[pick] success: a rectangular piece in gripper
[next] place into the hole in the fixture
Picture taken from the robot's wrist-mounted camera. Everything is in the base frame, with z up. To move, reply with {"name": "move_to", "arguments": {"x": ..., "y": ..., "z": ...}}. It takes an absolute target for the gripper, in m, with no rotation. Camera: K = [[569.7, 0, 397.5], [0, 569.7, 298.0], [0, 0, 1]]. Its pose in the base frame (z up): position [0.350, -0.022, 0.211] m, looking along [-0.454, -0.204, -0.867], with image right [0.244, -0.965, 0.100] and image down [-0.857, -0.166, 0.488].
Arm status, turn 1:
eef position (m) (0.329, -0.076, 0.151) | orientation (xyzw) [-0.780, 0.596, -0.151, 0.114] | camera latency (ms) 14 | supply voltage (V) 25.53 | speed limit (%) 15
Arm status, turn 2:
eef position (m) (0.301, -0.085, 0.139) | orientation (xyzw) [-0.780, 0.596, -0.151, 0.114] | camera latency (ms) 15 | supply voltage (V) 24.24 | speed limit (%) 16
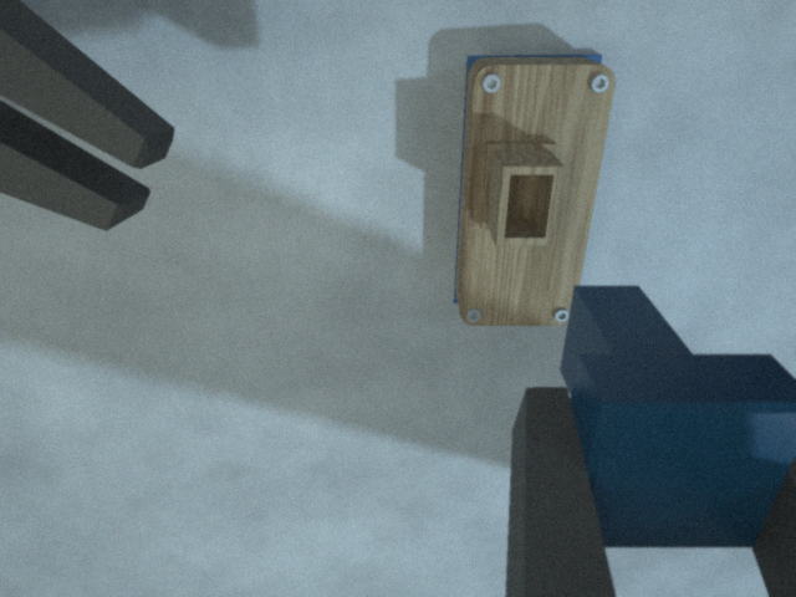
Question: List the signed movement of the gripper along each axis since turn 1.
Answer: (-0.028, -0.009, -0.012)

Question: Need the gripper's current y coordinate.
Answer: -0.085 m

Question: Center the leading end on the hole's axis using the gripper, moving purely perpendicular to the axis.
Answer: {"name": "move_to", "arguments": {"x": 0.301, "y": -0.085, "z": 0.139}}

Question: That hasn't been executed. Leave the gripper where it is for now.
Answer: {"name": "move_to", "arguments": {"x": 0.301, "y": -0.085, "z": 0.139}}
